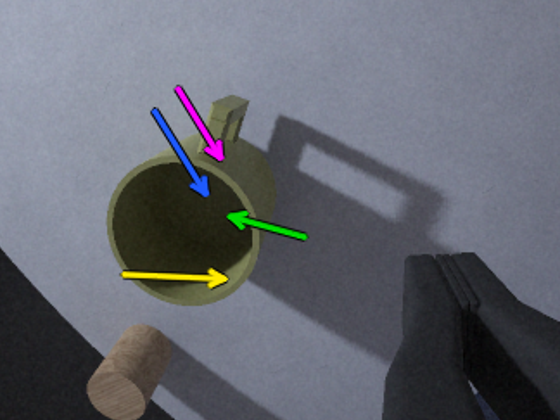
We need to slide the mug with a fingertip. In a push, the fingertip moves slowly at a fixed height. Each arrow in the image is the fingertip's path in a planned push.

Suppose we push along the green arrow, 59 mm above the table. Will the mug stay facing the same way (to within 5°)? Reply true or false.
true
